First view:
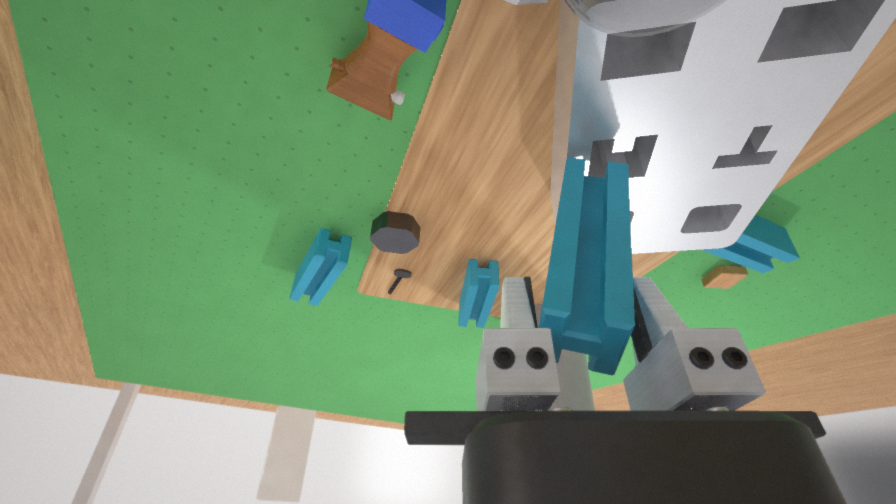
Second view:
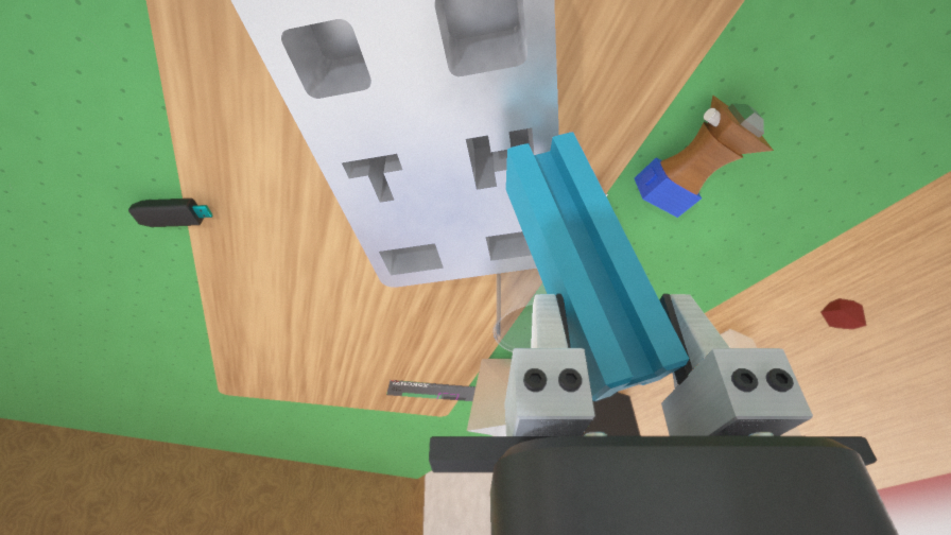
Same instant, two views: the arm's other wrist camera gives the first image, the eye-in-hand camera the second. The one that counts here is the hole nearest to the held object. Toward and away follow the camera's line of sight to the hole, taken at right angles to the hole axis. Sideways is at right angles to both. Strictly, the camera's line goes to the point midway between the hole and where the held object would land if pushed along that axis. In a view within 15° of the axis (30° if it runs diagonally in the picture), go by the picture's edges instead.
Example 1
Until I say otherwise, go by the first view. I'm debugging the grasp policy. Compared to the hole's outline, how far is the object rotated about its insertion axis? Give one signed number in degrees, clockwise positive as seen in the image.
5.2°
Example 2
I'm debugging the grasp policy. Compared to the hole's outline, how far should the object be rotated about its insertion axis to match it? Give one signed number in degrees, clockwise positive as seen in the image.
-5.2°
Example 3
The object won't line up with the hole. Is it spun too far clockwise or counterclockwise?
It's spun 5.2° too far clockwise.
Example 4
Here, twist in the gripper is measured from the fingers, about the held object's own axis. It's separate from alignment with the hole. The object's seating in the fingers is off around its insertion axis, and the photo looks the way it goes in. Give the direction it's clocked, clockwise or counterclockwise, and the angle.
counterclockwise, 2.4°
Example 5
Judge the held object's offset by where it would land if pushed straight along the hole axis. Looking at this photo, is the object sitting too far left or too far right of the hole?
It's sitting too far left.
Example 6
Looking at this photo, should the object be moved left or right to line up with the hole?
It should be moved right.
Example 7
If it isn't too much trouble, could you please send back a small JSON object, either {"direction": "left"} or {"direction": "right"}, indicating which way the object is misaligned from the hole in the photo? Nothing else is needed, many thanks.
{"direction": "left"}
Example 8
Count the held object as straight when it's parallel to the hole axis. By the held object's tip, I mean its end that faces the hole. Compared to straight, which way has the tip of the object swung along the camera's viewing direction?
Away from the camera
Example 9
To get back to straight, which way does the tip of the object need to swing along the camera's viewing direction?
Toward the camera
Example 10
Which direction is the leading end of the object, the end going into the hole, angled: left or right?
right
